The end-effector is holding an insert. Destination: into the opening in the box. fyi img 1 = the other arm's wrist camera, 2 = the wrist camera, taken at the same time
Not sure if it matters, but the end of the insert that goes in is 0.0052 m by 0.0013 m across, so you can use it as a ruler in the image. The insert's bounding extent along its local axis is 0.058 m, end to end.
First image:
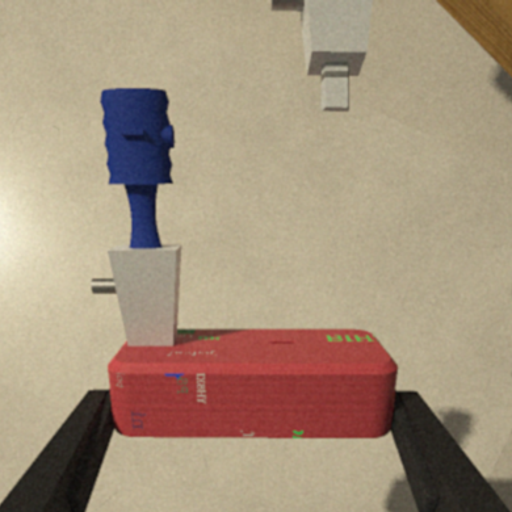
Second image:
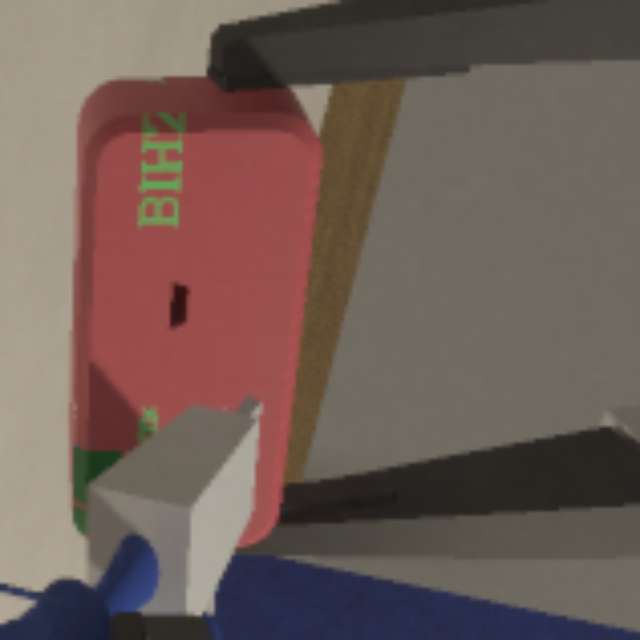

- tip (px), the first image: (335, 109)
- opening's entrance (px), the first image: (282, 342)
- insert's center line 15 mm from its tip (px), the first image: (335, 32)
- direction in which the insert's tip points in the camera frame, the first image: [-0.01, 1.00, -0.07]
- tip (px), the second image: (253, 419)
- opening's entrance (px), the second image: (178, 305)
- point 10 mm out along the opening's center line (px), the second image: (186, 340)
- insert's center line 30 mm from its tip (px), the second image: (133, 573)
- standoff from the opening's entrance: 46 mm
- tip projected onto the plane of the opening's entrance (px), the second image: (202, 239)
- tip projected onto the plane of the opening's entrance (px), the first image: (321, 345)

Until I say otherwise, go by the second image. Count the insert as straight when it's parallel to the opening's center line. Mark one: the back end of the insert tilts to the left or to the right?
left

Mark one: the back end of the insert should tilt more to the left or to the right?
right

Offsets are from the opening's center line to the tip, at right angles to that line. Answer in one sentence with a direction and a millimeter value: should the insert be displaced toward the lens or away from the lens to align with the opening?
It should be displaced 8 mm away from the lens.

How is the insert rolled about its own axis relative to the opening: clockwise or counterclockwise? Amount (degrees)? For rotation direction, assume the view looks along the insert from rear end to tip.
counterclockwise, 2°

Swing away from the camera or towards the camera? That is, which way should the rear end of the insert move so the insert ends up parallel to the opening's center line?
away

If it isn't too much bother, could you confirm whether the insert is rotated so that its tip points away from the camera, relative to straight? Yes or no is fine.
Yes
